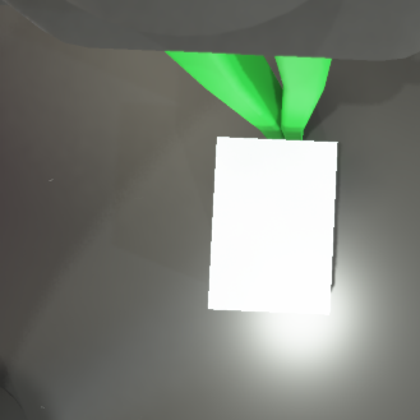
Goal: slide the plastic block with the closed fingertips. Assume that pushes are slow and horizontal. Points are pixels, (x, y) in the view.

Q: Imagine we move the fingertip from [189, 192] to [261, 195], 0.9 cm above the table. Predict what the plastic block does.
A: It slides, and turns clockwise by about 20° (seen from above).
